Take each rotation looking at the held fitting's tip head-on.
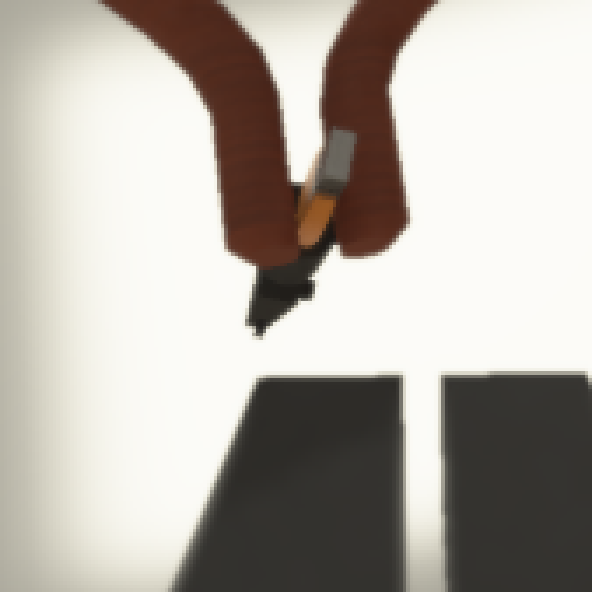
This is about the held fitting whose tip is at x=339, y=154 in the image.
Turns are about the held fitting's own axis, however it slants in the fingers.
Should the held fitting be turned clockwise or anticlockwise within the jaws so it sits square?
Anticlockwise
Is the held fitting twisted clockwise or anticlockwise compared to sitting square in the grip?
Clockwise
